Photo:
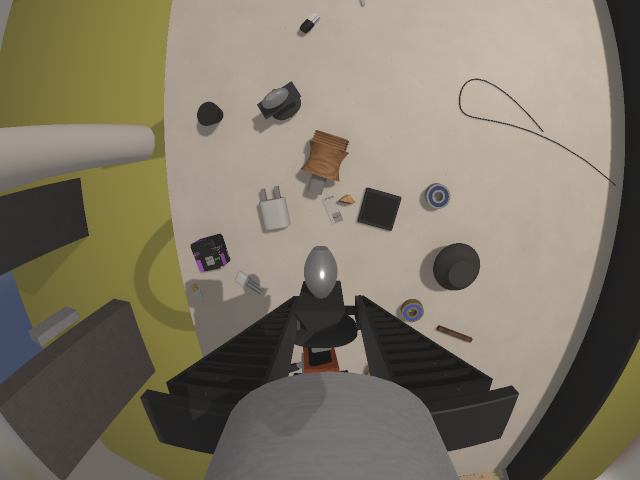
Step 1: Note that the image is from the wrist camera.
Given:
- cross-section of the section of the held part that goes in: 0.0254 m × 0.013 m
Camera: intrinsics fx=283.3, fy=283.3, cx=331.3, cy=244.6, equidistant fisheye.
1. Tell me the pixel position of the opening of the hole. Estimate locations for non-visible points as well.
(319, 355)
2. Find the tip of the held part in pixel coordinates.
(322, 343)
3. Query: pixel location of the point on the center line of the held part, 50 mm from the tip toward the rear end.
(320, 272)
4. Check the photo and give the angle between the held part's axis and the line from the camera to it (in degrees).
60.6 deg
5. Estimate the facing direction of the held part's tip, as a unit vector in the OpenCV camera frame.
[0.01, 0.99, 0.17]
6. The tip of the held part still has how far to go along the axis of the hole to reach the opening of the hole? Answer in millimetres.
5.6 mm
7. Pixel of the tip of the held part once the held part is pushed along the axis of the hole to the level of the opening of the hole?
(322, 350)
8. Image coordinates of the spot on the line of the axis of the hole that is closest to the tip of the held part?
(319, 347)
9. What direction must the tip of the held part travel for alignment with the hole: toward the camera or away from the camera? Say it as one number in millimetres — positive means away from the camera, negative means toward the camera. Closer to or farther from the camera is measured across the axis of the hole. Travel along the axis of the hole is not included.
-5.9
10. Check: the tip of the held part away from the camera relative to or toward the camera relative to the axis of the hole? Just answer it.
away
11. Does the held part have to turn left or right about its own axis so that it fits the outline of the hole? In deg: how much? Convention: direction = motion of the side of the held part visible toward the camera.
right, 5.6 deg
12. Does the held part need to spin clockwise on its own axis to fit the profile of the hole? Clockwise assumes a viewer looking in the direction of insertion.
no
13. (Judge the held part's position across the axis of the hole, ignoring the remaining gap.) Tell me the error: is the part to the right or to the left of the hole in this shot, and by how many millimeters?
To the right, 1.7 millimeters
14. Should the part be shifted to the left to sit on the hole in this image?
Yes
